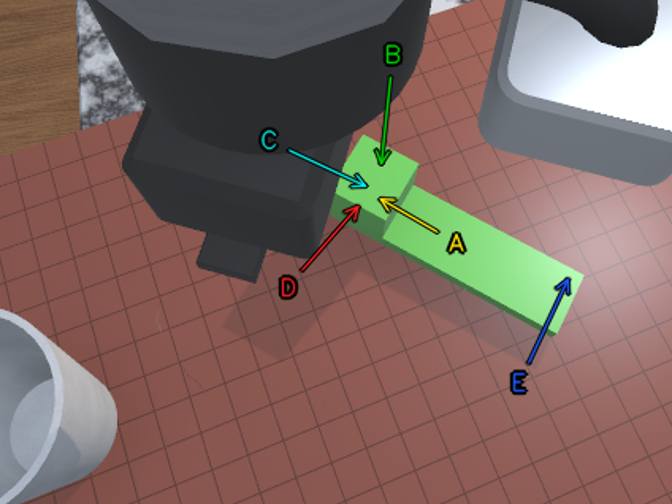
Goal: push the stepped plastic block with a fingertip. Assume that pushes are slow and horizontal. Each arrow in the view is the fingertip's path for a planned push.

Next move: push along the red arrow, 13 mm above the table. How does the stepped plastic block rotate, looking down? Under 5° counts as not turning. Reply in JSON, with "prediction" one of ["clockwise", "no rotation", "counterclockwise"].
{"prediction": "clockwise"}
